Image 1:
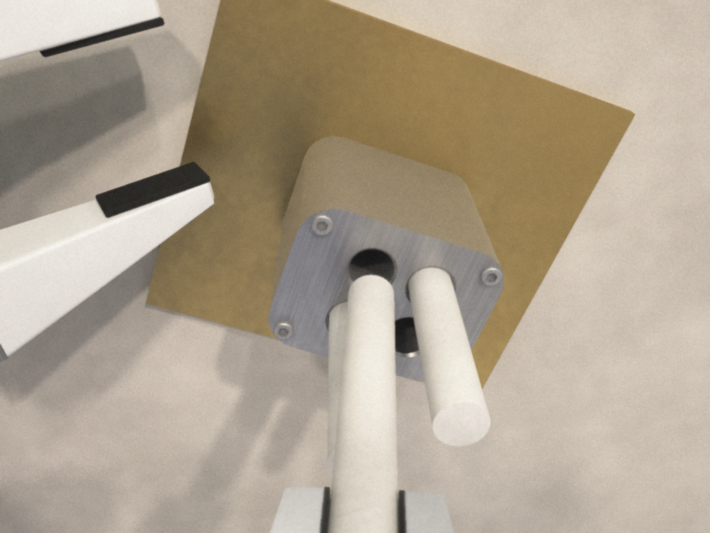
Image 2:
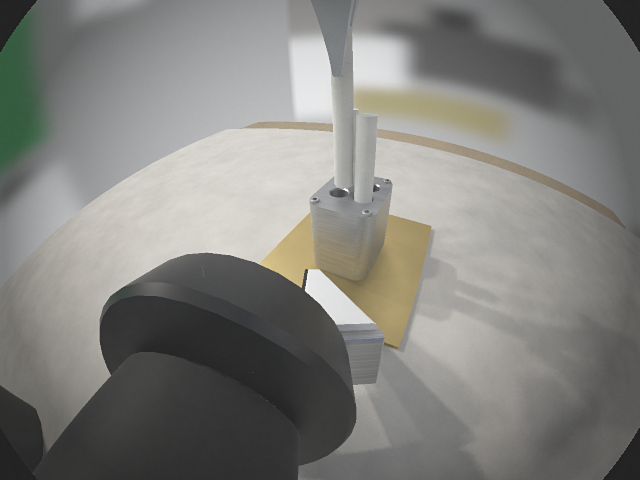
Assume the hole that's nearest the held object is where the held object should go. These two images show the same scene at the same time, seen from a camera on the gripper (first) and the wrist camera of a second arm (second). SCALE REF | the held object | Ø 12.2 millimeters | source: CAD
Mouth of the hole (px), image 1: (371, 270)
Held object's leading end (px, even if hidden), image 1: (371, 292)
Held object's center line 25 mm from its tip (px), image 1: (369, 348)
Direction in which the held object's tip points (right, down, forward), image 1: [0.04, -0.49, 0.87]
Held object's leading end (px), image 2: (343, 184)
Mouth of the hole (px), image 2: (339, 192)
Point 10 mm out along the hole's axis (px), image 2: (339, 179)
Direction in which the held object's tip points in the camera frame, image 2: [0.06, 0.72, 0.69]
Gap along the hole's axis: 6.4 mm
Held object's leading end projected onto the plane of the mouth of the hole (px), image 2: (343, 192)
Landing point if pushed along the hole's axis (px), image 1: (370, 280)
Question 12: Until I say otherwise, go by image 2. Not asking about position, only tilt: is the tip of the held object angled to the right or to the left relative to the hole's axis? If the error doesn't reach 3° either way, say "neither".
neither
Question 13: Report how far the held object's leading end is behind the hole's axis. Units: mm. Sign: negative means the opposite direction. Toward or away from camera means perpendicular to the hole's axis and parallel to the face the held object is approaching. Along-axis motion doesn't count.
-0.6
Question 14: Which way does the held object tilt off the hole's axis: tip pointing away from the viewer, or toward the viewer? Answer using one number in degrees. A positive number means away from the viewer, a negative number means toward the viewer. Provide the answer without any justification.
4
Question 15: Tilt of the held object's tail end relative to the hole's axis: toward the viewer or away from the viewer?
Toward
